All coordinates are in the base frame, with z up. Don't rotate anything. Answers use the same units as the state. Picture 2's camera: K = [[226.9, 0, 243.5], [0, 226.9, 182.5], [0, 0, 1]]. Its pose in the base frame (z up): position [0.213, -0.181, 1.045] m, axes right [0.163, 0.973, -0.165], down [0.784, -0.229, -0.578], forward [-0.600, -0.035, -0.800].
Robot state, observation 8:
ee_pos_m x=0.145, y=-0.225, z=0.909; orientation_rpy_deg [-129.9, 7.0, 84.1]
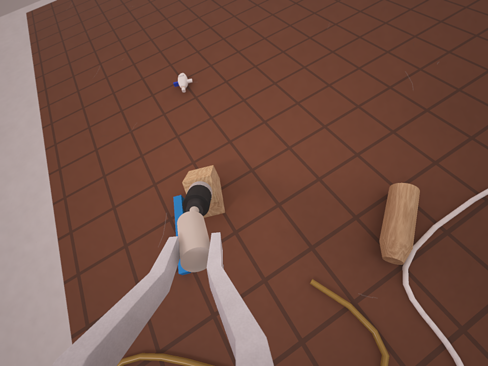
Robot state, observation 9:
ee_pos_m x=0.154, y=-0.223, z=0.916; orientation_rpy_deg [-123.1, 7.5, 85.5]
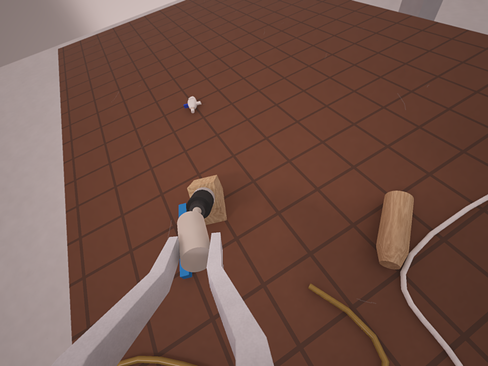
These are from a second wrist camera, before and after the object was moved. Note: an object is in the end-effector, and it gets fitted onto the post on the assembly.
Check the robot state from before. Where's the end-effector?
x=0.154, y=-0.223, z=0.916

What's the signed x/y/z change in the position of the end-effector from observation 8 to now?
x=0.009, y=0.002, z=0.007

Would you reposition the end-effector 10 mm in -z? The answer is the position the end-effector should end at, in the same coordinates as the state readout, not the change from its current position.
x=0.154, y=-0.223, z=0.906
